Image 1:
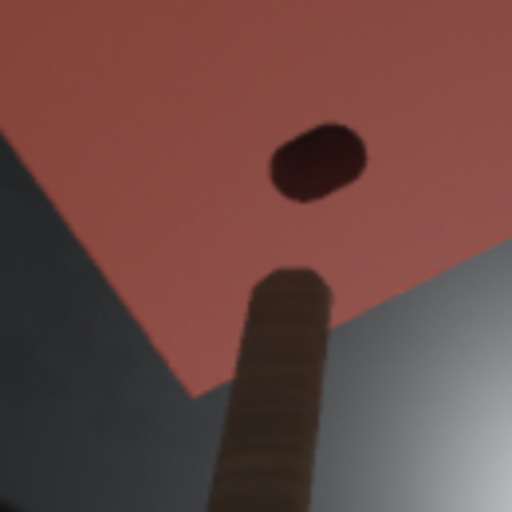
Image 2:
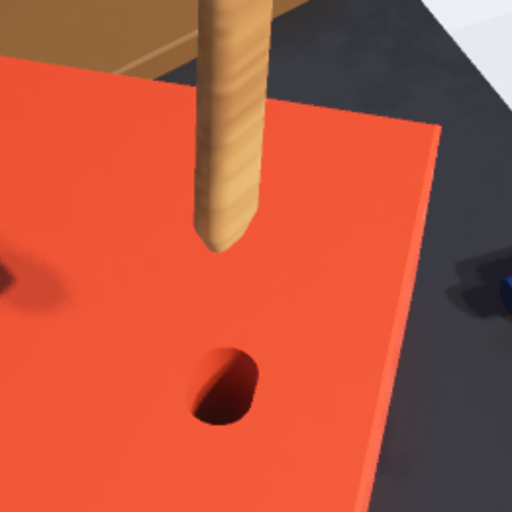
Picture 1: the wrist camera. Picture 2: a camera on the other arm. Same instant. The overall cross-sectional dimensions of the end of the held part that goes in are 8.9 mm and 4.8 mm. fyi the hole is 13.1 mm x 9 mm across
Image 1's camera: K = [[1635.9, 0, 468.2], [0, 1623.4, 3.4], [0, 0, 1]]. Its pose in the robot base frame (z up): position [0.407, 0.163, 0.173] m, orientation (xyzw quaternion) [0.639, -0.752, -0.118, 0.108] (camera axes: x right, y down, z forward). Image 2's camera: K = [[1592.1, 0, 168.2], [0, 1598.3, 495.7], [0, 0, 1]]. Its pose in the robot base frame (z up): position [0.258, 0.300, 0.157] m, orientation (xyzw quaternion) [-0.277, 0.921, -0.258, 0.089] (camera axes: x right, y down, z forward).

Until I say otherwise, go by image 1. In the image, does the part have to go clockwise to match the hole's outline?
No.
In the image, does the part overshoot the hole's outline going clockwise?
Yes.
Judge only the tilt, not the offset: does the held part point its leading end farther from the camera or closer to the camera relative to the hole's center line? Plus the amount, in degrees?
1 deg closer
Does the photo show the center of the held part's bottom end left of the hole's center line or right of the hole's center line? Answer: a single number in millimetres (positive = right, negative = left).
-0.2
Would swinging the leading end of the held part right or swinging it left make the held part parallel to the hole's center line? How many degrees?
1 deg right
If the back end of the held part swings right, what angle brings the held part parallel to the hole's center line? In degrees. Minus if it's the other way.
-1
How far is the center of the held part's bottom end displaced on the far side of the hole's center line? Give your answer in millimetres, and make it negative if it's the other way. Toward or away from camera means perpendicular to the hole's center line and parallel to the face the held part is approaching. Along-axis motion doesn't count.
0.3
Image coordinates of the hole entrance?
(318, 163)
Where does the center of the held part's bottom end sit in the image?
(294, 278)
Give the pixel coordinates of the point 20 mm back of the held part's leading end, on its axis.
(278, 378)
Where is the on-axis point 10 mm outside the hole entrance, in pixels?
(311, 196)
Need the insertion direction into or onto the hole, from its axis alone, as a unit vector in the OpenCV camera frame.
[-0.01, -0.32, 0.95]
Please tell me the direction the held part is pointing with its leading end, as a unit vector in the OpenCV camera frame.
[-0.02, -0.33, 0.94]
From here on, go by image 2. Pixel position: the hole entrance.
(222, 385)
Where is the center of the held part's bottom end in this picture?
(224, 237)
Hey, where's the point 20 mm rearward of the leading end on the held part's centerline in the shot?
(230, 115)
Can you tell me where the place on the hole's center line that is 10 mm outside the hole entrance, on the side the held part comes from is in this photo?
(223, 340)
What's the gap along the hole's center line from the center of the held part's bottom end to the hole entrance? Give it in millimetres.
30.8 mm
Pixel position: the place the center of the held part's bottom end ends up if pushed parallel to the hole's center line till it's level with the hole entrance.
(222, 388)
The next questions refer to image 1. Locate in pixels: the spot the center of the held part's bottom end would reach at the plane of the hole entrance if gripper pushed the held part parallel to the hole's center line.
(315, 165)
